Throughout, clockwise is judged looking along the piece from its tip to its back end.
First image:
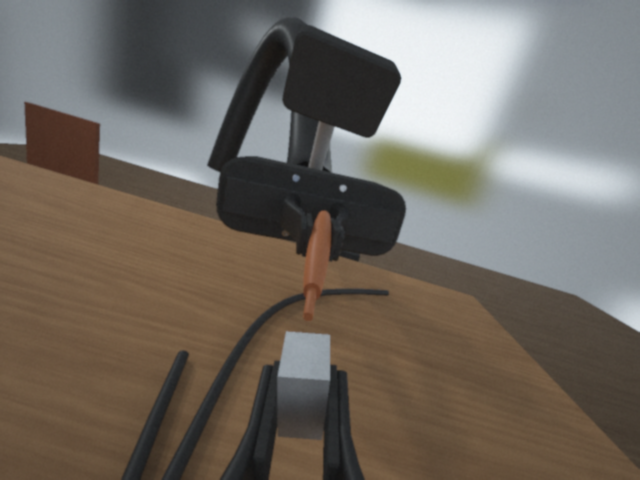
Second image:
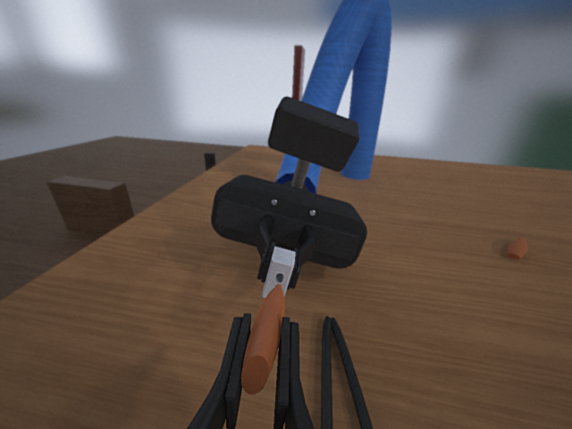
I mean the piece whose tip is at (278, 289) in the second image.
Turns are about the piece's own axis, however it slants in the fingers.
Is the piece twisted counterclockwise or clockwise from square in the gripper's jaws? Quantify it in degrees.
9.7° counterclockwise
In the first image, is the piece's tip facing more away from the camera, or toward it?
Toward
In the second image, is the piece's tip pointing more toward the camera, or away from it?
Away
